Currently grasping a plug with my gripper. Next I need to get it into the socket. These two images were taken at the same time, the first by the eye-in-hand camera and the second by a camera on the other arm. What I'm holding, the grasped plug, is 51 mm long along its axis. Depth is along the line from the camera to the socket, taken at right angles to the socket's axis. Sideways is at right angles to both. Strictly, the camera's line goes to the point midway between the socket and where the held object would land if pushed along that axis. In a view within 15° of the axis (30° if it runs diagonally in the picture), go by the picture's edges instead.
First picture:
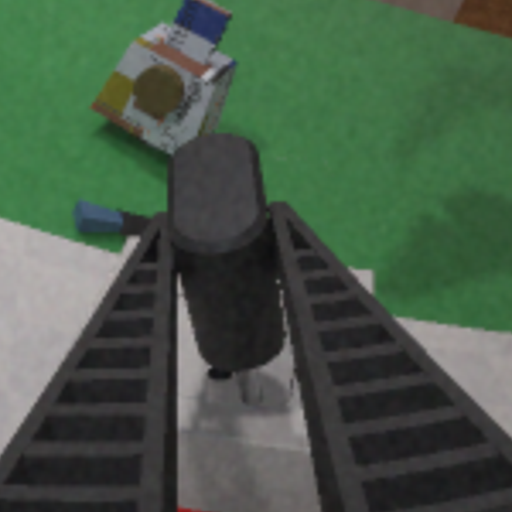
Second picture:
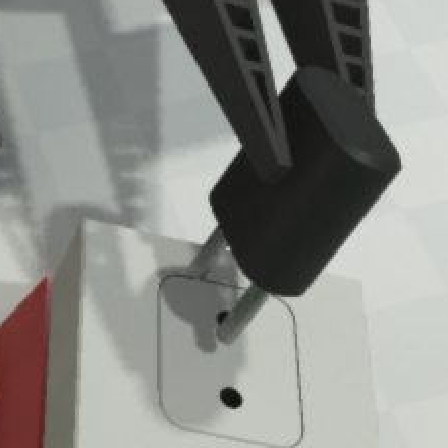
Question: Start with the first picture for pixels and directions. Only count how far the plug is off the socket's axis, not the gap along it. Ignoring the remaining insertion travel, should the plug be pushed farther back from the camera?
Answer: Yes.
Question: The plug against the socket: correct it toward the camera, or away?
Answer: away
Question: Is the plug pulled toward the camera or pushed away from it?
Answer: pulled
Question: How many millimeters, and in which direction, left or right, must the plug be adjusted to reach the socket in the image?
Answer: 5.3 mm, left
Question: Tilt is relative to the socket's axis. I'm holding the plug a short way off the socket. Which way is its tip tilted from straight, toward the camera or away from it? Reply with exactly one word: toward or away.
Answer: away
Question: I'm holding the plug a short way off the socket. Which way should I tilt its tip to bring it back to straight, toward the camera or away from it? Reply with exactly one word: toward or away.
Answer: toward
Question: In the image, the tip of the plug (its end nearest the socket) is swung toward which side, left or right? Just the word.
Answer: right
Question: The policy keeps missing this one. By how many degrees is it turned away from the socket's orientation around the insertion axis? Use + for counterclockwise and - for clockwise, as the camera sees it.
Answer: 11.6°
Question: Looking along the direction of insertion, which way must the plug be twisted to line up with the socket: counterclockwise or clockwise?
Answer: clockwise
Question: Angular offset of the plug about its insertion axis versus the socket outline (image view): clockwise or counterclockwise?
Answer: counterclockwise
